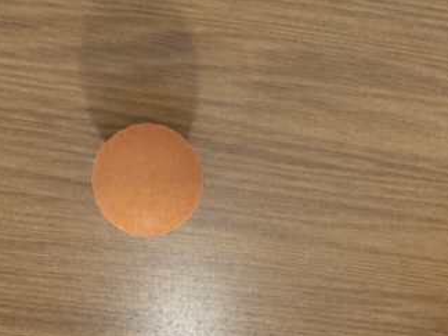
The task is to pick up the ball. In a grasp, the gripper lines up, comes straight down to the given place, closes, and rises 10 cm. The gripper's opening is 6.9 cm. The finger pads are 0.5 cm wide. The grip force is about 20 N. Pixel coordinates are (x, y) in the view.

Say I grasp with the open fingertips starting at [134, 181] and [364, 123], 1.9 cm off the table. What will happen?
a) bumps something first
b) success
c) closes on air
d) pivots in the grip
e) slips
a
